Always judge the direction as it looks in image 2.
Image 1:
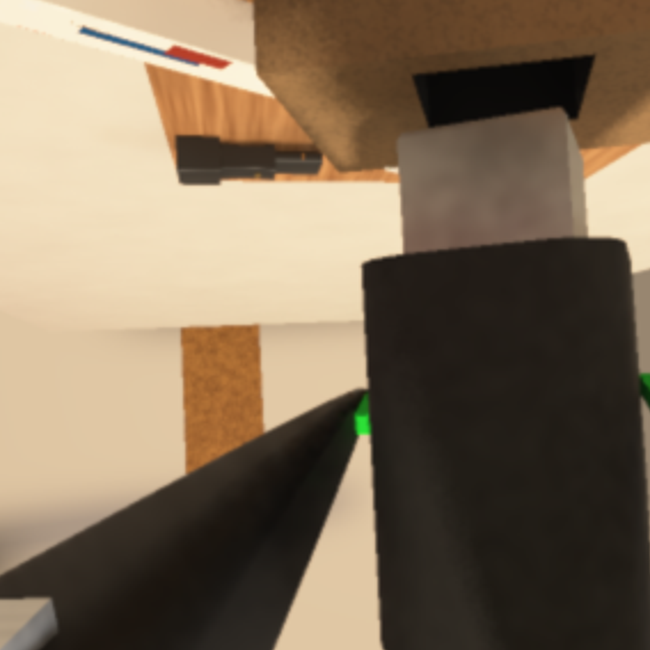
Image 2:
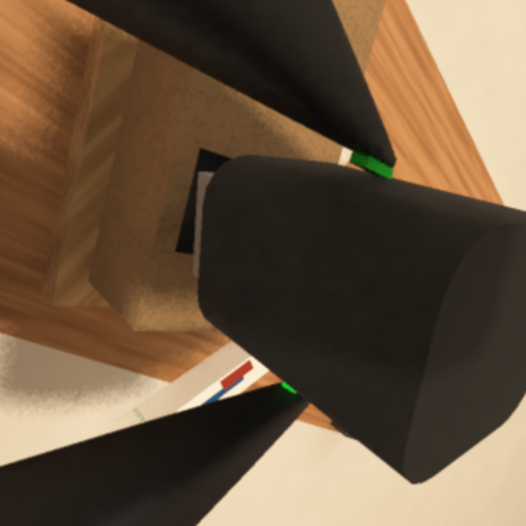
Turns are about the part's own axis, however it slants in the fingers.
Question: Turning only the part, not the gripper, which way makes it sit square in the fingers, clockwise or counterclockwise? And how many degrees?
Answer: Clockwise, 11°

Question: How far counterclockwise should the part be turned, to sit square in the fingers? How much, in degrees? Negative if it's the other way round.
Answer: -11
